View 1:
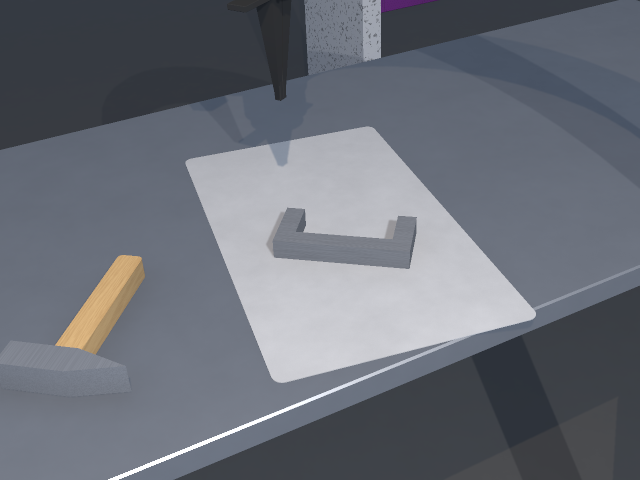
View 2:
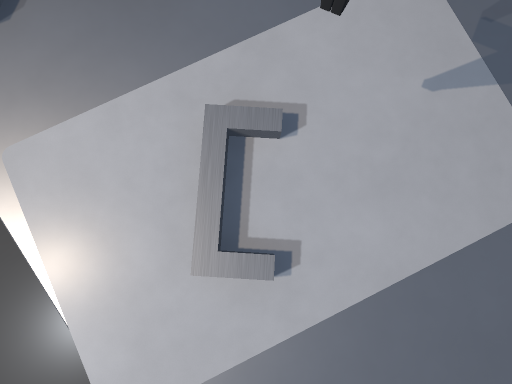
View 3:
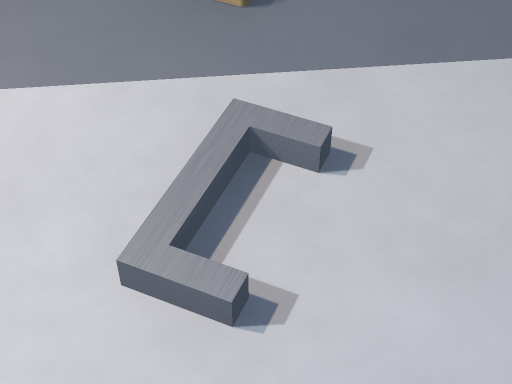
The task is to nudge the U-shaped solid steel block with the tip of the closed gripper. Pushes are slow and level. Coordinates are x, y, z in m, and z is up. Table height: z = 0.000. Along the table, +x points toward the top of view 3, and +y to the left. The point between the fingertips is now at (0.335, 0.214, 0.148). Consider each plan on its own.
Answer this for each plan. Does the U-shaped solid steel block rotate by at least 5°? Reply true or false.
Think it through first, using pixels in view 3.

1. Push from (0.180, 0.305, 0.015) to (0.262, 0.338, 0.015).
Center of mass: (217, 195)
Path: (193, 353) to (141, 227)
Looking along the push, its line passes 0.049 m left of the center of mass.
Pushing on the left turns it clockwise.
Answer: true

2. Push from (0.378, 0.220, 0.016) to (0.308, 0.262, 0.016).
Center of mass: (217, 195)
Path: (337, 93) to (275, 168)
Looking along the push, its line passes 0.020 m left of the center of mass.
Pushing on the left turns it clockwise.
Answer: true
